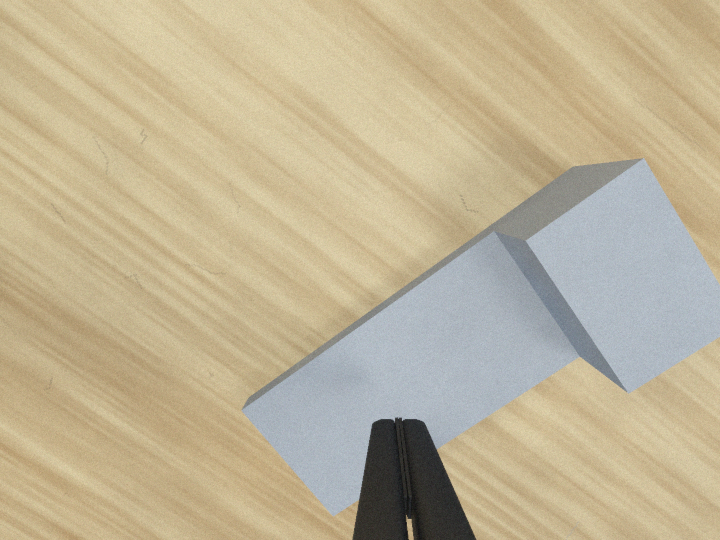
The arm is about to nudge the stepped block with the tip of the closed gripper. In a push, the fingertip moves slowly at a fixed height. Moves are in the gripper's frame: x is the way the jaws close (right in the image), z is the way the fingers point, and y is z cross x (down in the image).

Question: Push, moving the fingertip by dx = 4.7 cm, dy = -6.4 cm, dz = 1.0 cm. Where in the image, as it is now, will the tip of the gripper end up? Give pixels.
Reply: [575, 207]

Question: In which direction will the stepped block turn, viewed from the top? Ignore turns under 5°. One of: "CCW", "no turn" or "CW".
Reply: CW
